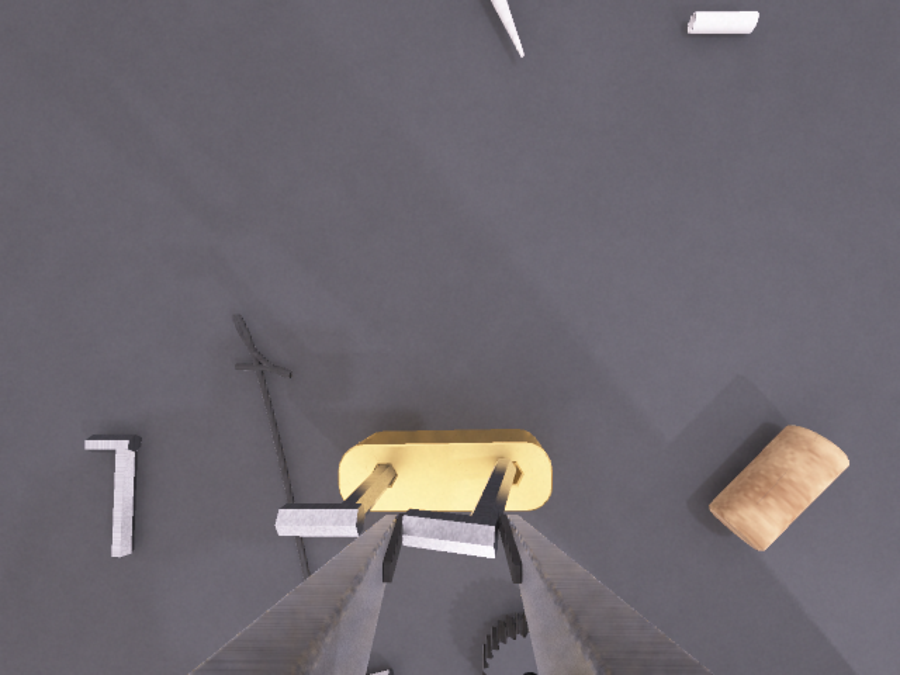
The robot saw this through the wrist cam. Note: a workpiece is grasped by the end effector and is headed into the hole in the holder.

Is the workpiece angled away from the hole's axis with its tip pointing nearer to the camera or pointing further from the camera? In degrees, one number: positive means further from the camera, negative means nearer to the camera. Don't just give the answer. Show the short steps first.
Tip at (504, 468)
50 mm back along its center line: (485, 519)
If it were straight, that would be at (514, 513)
The difference has a component of 0.9 px further from the camera
At about 3.47 px/mm, that's 0.9 / 3.47 = 0.3 mm
Its rear end leans asin(0.3 / 50) = 0° that way
So: 0
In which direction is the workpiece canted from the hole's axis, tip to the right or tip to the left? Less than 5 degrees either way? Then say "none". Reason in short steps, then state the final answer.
Tip at (504, 468)
50 mm back along its center line: (485, 519)
If it were straight, that would be at (514, 513)
The difference has a component of 29.9 px to the left
At about 3.35 px/mm, that's 29.9 / 3.35 = 8.9 mm
Its rear end leans asin(8.9 / 50) = 10° that way, so its tip points to the right
So: right
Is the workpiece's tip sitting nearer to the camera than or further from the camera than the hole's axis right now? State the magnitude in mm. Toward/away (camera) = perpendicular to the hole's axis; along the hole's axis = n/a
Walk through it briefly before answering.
Tip at (504, 468), hole at (509, 474)
Gap along the axis ≈ 4.5 mm
Pushed straight in, it lands at (504, 465)
Its miss has a component of 9.8 px nearer to the camera
Scale that way ≈ 2.35 px/mm
Offset = 9.8 / 2.35 = 4.2 mm
So: nearer, 4.2 mm
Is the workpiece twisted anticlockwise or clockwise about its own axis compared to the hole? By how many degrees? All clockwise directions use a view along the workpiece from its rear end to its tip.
clockwise, 2 degrees
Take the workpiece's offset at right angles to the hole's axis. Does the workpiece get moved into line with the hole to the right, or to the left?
right
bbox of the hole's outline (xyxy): [498, 463, 521, 485]
